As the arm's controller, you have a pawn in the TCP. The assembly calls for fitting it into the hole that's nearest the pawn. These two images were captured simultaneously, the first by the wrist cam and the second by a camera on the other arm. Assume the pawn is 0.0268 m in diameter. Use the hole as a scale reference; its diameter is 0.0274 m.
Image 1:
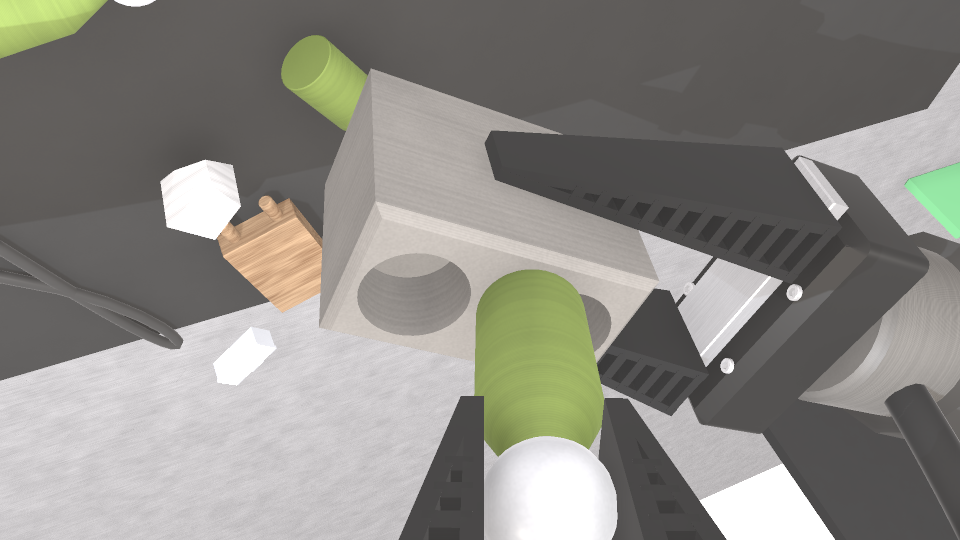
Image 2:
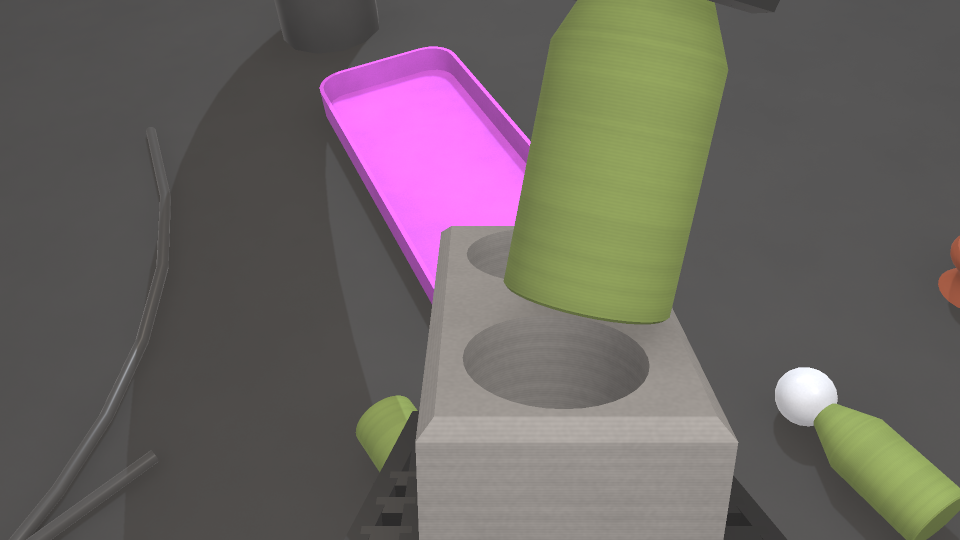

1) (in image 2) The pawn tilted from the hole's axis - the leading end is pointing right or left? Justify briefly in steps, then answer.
Leading end at (585, 299)
30 mm back along its center line: (626, 110)
If it were straight, that would be at (596, 112)
The difference has a component of 31.4 px right
At about 6.81 px/mm, that's 31.4 / 6.81 = 4.6 mm
Its tail end leans asin(4.6 / 30) = 9° that way, so its leading end points left
=> Left
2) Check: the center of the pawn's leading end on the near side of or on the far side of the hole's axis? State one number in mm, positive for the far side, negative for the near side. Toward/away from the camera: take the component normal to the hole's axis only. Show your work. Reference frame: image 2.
Image 2: leading end at (585, 299), hole at (555, 357)
Image 1: leading end at (530, 316), hole at (559, 331)
Let g be the gap along the axis, d the offset away from image 2's camera, and s the offset to the right in image 2
s ≈ 4.1 mm
In image 2 it looks 9.5 mm out along the axis: 0.87 g + 0.49 d - 0.01 s = 9.5
In image 1 it looks -5.2 mm out along the axis: 0.74 g - 0.48 d - 0.47 s = -5.2
Solving: g = 3.8 mm, d = 12.7 mm
=> 12.7
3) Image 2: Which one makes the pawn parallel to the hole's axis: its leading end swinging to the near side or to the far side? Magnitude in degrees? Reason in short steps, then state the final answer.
If it were straight, the pawn would be seen about 65° from end-on
It's seen about 79° from end-on
Its tail end leans 79 - 65 = 14° to the far side, so its leading end points to the near side
=> Far side, 14 deg
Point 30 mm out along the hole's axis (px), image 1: (583, 425)
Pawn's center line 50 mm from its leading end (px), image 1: (543, 450)
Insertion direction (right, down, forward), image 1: [-0.12, -0.66, 0.74]
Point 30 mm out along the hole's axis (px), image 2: (563, 160)
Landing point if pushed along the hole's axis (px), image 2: (584, 320)
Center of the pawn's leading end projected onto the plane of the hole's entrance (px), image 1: (527, 306)
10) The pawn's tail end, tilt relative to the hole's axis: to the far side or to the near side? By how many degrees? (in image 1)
Near side, 16 deg
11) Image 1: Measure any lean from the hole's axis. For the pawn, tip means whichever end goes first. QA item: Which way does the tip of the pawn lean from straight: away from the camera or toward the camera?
The tip leans 16° away from the camera.
